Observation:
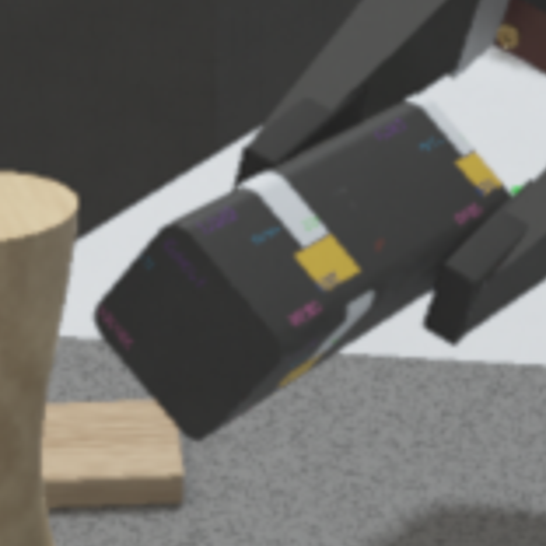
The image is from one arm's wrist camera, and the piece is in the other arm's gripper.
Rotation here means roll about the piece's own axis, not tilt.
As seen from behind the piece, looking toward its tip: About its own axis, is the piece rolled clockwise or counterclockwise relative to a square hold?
counterclockwise
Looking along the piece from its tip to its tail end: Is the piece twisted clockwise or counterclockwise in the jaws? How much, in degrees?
clockwise, 20 degrees
